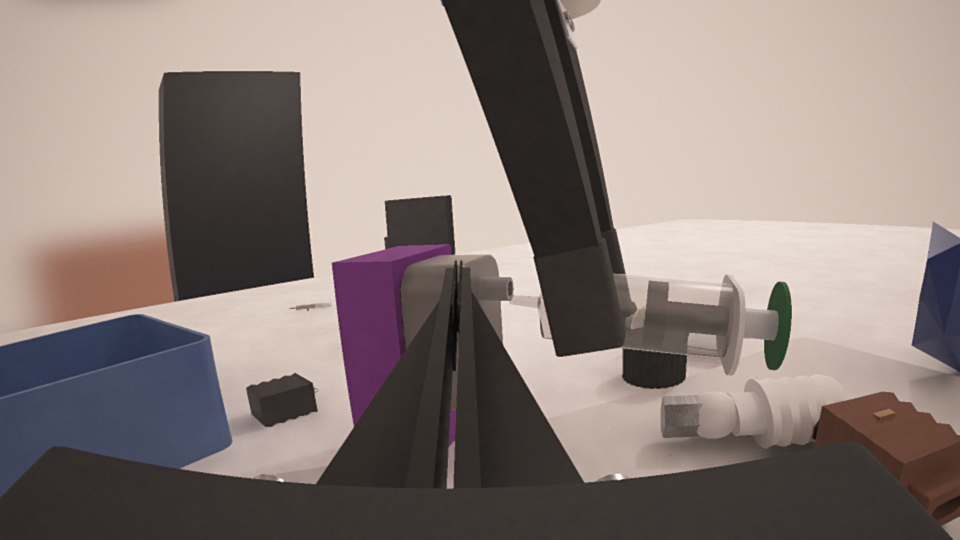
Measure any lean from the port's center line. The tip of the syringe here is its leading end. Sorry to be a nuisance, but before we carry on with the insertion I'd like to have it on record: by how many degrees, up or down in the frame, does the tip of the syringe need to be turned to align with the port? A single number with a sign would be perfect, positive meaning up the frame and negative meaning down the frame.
-5°

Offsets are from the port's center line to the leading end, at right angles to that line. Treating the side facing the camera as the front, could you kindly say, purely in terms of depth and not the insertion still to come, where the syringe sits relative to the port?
In front of it

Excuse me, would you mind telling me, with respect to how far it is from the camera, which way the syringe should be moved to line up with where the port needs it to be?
Farther from the camera

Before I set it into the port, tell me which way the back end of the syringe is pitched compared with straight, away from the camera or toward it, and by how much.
Away from the camera by 2°

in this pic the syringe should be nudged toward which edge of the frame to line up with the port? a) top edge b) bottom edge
a
